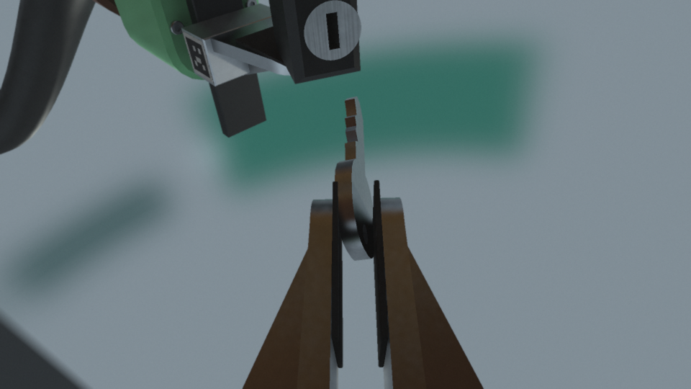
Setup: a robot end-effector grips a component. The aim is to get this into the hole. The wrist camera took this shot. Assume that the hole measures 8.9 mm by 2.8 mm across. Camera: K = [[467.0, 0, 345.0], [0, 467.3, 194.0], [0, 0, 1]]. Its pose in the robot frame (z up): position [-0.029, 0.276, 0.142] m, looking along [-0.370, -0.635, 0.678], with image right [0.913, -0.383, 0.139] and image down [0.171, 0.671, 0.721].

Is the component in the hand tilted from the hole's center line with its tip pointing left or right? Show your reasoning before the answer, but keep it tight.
Tip at (353, 101)
30 mm back along its center line: (356, 208)
If it were straight, that would be at (402, 169)
The difference has a component of 39.2 px left
At about 4.81 px/mm, that's 39.2 / 4.81 = 8.1 mm
Its tail end leans asin(8.1 / 30) = 16° that way, so its tip points right
Final answer: right

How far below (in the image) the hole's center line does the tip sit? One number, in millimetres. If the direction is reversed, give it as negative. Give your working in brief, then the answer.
Tip at (353, 101), hole at (333, 31)
Gap along the axis ≈ 12.8 mm
Pushed straight in, it lands at (338, 79)
Its miss has a component of 48.6 px down in the image
Scale that way ≈ 3.85 px/mm
Offset = 48.6 / 3.85 = 12.6 mm
Final answer: 12.6

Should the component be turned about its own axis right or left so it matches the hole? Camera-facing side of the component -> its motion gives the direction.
right

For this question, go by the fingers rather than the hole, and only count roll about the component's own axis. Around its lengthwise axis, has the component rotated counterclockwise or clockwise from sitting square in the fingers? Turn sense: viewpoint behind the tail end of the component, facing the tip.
counterclockwise

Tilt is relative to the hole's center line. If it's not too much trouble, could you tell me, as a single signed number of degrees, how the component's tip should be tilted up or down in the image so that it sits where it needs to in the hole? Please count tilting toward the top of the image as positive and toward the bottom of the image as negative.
-19°

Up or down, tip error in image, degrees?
Up 19°

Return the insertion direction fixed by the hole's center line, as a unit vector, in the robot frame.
[-0.65, -0.76, 0.04]

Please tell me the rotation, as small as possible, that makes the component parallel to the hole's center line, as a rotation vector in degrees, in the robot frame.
[-13, 10, -19]
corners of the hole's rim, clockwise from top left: (325, 13), (337, 11), (339, 48), (329, 50)
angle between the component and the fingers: 0°
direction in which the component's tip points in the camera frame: [-0.01, -0.84, 0.54]
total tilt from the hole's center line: 25°
